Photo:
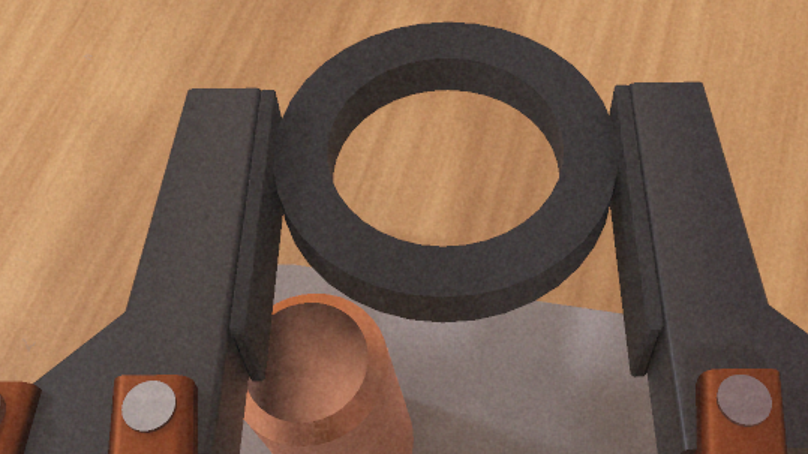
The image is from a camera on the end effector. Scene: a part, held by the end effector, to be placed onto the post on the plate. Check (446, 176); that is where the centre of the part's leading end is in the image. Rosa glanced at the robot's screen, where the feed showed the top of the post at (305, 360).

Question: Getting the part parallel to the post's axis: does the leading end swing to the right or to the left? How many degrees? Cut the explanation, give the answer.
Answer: Right, 4°

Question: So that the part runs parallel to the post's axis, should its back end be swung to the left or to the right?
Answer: Left

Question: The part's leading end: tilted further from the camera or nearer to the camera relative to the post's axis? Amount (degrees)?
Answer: Nearer, 4°

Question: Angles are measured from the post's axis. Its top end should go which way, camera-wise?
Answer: Toward the camera.

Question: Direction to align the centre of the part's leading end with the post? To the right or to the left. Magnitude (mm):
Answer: Left, 20.9 mm

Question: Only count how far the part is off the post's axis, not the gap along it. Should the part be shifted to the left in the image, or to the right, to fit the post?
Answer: It should be shifted to the left.

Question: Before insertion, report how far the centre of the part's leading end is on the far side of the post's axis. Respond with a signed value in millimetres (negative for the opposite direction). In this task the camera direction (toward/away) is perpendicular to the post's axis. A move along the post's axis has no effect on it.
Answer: 13.7

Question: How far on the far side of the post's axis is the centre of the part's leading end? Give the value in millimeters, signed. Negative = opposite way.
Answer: 13.7

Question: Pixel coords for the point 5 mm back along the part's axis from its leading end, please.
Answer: (445, 149)

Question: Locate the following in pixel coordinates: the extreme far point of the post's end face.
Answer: (292, 305)

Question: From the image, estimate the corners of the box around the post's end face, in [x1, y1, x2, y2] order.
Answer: [243, 302, 367, 422]

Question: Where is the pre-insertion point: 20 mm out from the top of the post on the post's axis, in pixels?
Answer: (265, 286)

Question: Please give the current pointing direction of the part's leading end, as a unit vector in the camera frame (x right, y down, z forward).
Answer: [0.02, 0.57, 0.82]

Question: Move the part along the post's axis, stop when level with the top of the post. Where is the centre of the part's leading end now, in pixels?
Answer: (449, 205)

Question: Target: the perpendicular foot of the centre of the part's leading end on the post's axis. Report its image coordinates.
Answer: (293, 338)

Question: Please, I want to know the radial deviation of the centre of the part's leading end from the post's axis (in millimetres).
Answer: 24.9 mm
